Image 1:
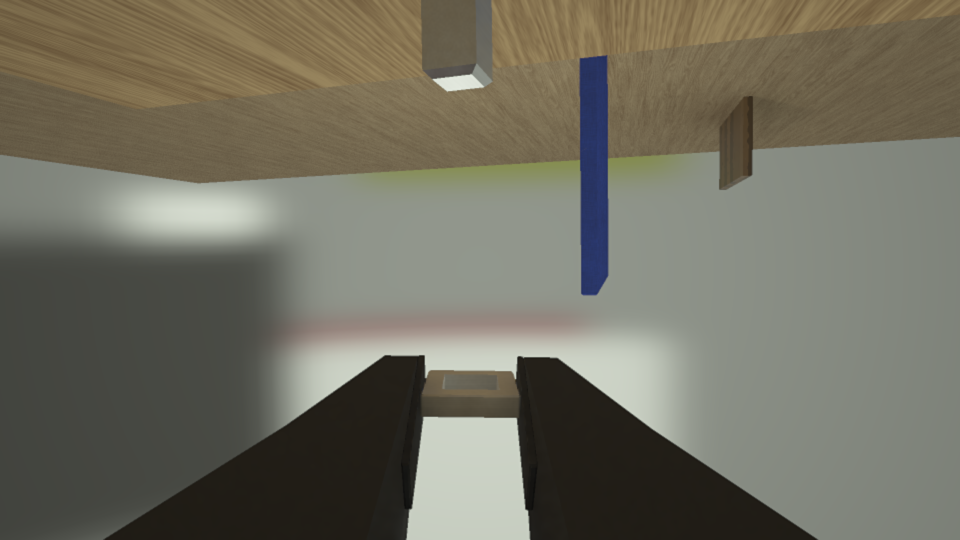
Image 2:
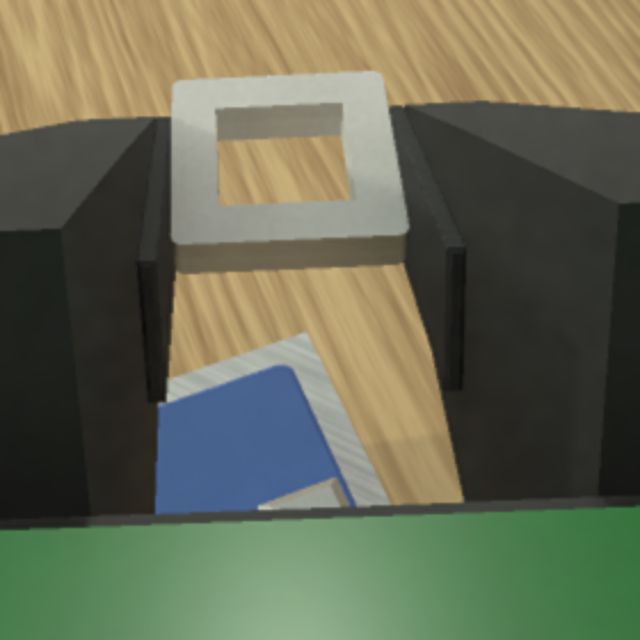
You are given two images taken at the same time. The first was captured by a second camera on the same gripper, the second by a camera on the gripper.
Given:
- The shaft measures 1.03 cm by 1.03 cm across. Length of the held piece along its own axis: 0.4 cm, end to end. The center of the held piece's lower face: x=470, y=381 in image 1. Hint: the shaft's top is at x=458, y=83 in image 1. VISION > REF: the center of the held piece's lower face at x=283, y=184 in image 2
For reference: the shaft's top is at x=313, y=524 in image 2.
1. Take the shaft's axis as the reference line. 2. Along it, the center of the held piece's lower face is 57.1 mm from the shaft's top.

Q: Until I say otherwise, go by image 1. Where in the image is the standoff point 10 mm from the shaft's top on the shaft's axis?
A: x=459, y=137
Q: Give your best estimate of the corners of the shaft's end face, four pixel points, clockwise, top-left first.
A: x=432, y=79, x=471, y=74, x=484, y=87, x=447, y=91
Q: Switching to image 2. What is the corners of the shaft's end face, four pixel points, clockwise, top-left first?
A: x=271, y=507, x=330, y=485, x=356, y=542, x=295, y=565
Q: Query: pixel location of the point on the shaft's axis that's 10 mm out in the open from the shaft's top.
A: x=311, y=484
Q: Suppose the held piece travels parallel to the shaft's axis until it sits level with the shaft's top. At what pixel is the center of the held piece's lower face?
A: x=300, y=497
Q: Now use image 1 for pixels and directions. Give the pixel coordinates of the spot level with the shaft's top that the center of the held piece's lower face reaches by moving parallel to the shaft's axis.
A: x=465, y=88
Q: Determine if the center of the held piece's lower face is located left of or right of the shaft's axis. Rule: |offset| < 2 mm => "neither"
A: neither
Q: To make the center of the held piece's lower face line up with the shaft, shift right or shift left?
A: Left
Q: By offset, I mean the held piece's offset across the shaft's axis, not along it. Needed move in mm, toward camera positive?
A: 3.4 mm
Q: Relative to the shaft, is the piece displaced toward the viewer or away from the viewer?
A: Away from the viewer
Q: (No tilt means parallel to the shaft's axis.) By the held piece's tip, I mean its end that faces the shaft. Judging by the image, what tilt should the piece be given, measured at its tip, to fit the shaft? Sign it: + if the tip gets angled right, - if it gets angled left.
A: -2°
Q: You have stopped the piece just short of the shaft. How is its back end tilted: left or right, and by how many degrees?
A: Left, 2°
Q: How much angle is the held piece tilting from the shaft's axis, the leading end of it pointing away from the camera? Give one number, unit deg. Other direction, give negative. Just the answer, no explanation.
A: -1
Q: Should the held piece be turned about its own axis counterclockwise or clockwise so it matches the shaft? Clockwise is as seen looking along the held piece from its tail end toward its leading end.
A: Counterclockwise
